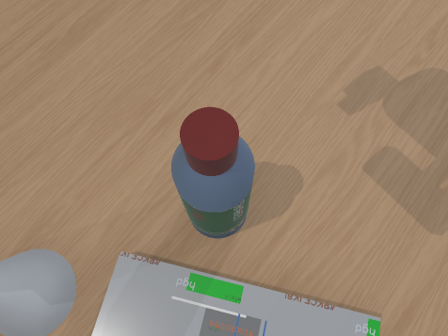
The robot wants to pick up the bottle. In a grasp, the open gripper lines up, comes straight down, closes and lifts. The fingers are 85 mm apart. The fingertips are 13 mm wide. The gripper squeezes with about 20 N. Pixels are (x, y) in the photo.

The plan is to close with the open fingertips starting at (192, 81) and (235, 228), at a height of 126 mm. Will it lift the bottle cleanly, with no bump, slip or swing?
Yes.
